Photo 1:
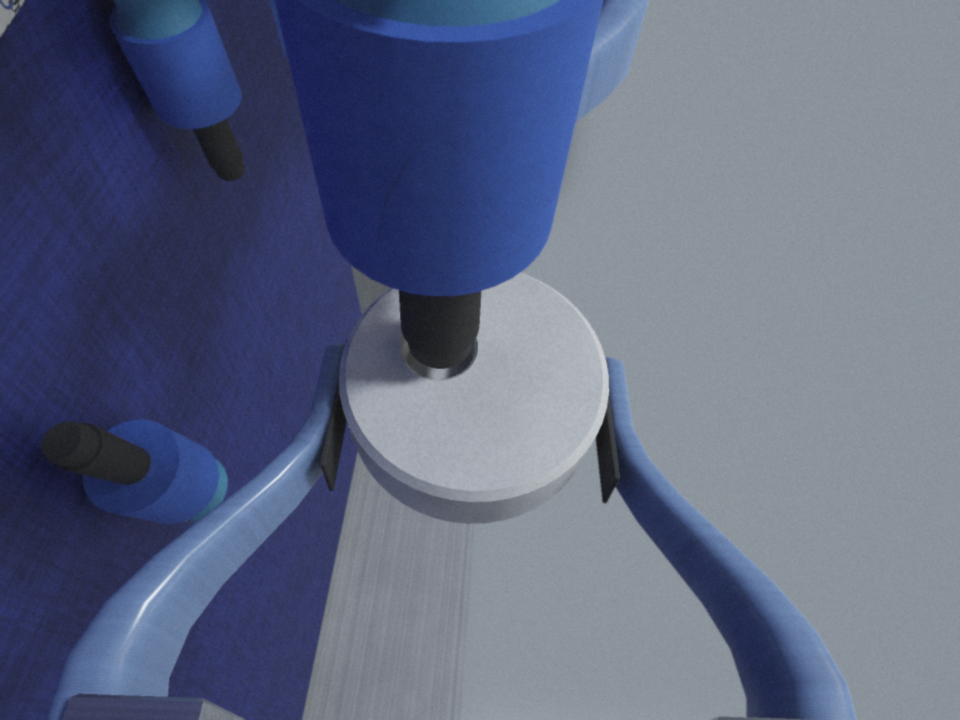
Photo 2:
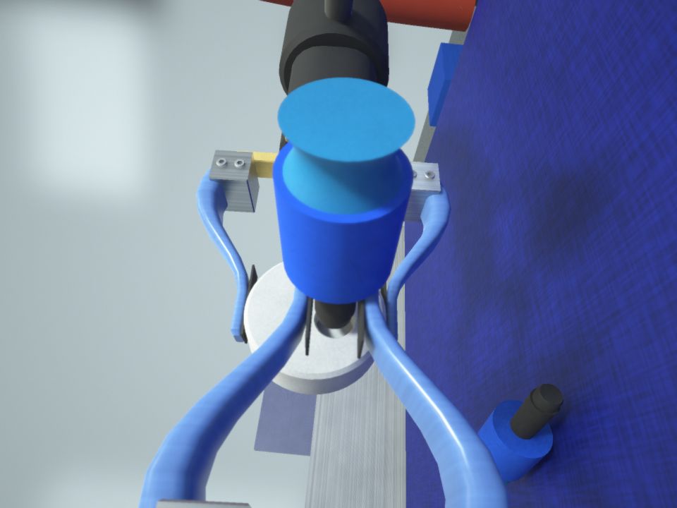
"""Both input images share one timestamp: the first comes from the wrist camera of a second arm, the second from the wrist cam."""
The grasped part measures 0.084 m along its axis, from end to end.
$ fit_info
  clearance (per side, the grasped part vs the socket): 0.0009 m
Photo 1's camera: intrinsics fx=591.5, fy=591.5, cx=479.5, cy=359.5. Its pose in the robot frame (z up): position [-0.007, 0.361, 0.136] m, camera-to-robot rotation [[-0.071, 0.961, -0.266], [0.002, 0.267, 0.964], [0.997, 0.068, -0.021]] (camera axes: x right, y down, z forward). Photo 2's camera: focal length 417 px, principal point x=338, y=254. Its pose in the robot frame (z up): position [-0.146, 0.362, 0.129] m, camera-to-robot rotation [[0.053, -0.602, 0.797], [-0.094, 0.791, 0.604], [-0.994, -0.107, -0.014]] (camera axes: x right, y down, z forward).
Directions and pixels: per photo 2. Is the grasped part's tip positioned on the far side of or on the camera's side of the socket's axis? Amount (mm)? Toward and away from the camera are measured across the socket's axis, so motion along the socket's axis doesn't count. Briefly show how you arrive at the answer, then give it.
Photo 2: leading end at x=334, y=315, socket at x=335, y=319
Photo 1: leading end at x=440, y=344, socket at x=439, y=346
Let g be the gap along the axis, d the offset away from photo 2's camera, and s the offset to the right in photo 2
s ≈ -0.3 mm
In photo 2 it looks 1.4 mm out along the axis: 0.49 g + 0.87 d = 1.4
In photo 1 it looks 0.3 mm out along the axis: 0.52 g - 0.85 d + 0.1 s = 0.3
Solving: g = 1.7 mm, d = 0.7 mm
Answer: 0.7 mm to the far side
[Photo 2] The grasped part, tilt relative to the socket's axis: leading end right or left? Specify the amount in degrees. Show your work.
Leading end at x=334, y=315
50 mm back along its center line: x=340, y=225
If it were straight, that would be at x=341, y=222
The difference has a component of 1.6 px left
At about 3.75 px/mm, that's 1.6 / 3.75 = 0.4 mm
Its rear end leans asin(0.4 / 50) = 0° that way
Answer: 0 degrees
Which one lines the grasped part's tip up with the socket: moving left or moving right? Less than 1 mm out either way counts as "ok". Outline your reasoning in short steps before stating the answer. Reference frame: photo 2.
Leading end at x=334, y=315, socket at x=335, y=319
Gap along the axis ≈ 1.6 mm
Pushed straight in, it lands at x=334, y=317
Its miss has a component of 0.8 px left
Scale that way ≈ 2.74 px/mm
Offset = 0.8 / 2.74 = 0.3 mm
Answer: ok
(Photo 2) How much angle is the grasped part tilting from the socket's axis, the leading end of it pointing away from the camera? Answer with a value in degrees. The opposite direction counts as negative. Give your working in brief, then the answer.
If it were straight, the grasped part would be seen about 30° from end-on
It's seen about 28° from end-on
Its rear end leans 30 - 28 = 2° towards the camera, so its leading end points away from the camera
Answer: 2
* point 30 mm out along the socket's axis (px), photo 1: x=436, y=244
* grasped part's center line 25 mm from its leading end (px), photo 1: x=440, y=259
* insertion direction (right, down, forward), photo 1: [-0.05, 0.50, 0.86]
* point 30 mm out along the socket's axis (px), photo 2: x=338, y=271
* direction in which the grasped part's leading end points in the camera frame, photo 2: [-0.04, 0.60, 0.80]
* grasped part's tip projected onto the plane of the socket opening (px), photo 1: x=440, y=349
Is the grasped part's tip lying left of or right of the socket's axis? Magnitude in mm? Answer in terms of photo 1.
0.2 mm right
